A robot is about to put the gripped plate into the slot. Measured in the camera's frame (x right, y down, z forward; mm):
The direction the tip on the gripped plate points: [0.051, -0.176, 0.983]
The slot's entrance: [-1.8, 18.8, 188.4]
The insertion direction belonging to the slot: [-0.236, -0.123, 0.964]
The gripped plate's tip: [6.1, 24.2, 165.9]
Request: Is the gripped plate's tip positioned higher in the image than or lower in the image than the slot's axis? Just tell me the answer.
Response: lower
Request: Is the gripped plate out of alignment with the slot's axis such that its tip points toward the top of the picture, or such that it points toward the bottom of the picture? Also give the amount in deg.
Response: up, 3 degrees
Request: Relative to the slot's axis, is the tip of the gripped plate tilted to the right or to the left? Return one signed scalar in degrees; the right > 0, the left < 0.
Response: 17
